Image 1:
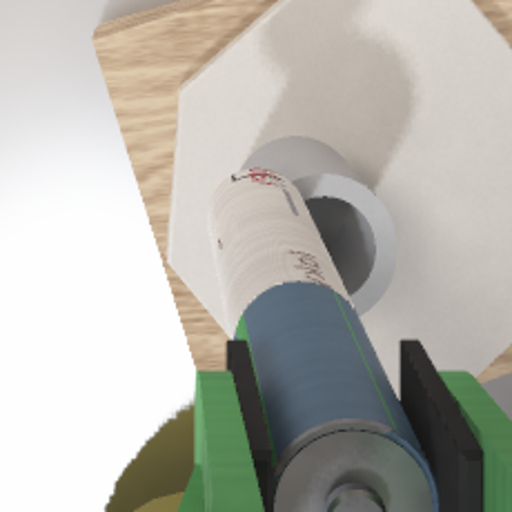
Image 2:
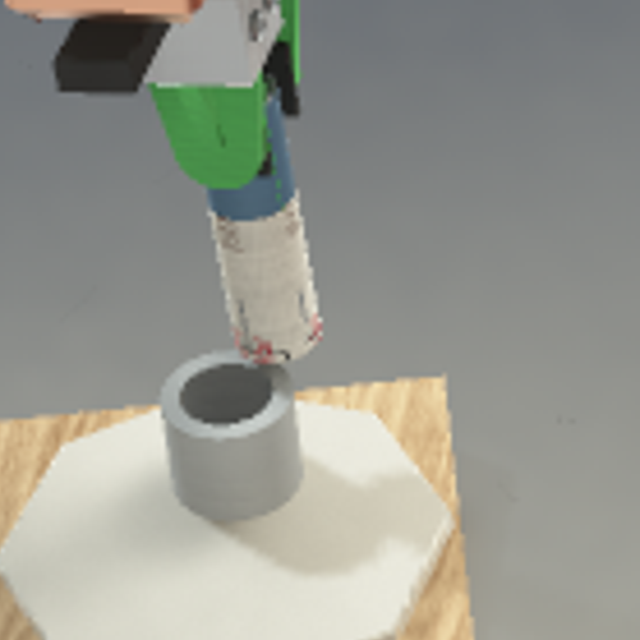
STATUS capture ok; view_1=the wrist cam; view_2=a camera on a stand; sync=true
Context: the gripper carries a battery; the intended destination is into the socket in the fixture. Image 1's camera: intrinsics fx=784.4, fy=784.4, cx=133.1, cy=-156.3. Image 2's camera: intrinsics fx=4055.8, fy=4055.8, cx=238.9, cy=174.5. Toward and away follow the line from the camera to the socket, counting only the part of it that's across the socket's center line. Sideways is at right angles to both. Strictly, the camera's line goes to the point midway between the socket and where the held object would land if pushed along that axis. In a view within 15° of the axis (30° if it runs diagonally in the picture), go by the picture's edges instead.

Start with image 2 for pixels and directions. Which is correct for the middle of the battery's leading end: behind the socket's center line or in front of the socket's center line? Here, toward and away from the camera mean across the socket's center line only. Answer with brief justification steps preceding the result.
Image 2: leading end at [278, 339], socket at [226, 394]
Image 1: leading end at [256, 216], socket at [324, 249]
Let g be the gap along the axis, d the offset away from image 2's camera, and s the offset to the right in image 2
s ≈ 9.8 mm
In image 2 it looks 7.8 mm out along the axis: 0.76 g + 0.65 d - 0.01 s = 7.8
In image 1 it looks -6.0 mm across the axis (right is positive): -0.98 d + 0.18 s = -6.0
Solving: g = 3.6 mm, d = 7.9 mm
Final answer: Behind

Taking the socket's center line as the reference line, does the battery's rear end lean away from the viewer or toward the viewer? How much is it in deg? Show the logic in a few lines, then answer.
Leading end at [278, 339]
20 mm back along its center line: [260, 242]
If it were straight, that would be at [266, 244]
The difference has a component of 3.6 px away from the viewer
At about 3.81 px/mm, that's 3.6 / 3.81 = 0.9 mm
Its rear end leans asin(0.9 / 20) = 3° that way, so its leading end points toward the viewer
Final answer: 3° away

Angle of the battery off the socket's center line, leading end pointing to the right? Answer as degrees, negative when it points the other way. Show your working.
Leading end at [278, 339]
20 mm back along its center line: [260, 242]
If it were straight, that would be at [266, 244]
The difference has a component of 5.6 px to the left
At about 6.16 px/mm, that's 5.6 / 6.16 = 0.9 mm
Its rear end leans asin(0.9 / 20) = 3° that way, so its leading end points to the right
Final answer: 3

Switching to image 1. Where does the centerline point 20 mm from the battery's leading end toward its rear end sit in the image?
[282, 296]

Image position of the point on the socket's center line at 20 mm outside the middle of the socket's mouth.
[368, 323]

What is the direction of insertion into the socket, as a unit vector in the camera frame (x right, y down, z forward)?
[-0.03, 0.06, 1.00]

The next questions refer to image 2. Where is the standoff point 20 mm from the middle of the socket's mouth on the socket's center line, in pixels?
[212, 300]

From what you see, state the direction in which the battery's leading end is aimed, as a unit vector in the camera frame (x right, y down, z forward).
[0.15, 0.81, 0.57]

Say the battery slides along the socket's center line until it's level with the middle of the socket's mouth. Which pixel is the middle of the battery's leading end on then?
[280, 355]

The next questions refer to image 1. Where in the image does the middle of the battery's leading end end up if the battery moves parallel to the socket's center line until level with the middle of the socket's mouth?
[251, 206]

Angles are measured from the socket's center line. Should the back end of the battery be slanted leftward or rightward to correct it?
It should be slanted rightward.

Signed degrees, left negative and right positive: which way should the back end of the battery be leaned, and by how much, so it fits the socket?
+3°
